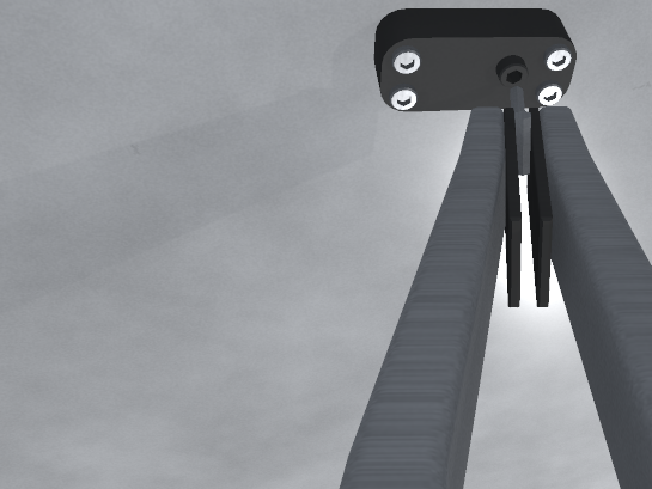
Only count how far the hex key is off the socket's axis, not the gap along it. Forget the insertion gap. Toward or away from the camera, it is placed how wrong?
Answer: Too far away from the camera

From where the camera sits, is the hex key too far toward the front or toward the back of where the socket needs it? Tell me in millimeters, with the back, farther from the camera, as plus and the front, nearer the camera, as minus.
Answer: +2.8 mm

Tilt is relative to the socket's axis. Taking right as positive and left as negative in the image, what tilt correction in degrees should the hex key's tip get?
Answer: -8°

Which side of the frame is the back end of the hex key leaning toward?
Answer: Left

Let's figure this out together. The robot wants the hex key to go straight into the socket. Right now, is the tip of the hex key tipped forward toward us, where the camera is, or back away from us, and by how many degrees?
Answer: Back away from us, 16 degrees.
